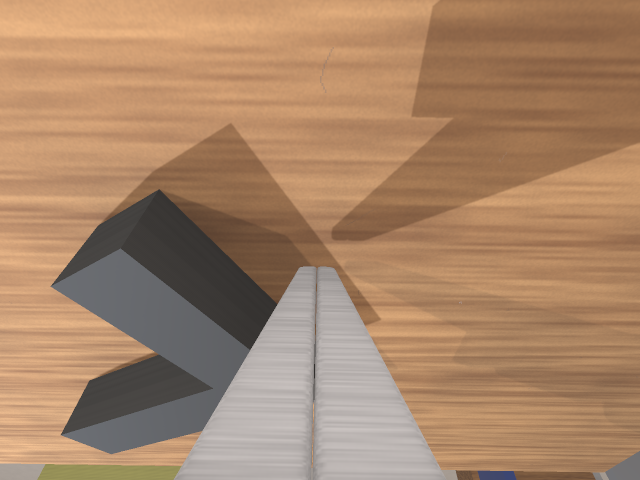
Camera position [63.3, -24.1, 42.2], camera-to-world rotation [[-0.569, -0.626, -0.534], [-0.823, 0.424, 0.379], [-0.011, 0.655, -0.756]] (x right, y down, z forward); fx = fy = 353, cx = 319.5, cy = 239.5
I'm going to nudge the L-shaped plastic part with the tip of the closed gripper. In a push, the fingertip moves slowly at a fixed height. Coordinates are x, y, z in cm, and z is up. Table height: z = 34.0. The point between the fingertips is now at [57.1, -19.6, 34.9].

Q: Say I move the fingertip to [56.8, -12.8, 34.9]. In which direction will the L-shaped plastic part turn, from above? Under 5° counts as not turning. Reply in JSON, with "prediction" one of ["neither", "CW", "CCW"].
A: {"prediction": "CCW"}

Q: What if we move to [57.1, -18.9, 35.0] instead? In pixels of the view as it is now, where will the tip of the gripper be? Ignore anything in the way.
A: [297, 282]
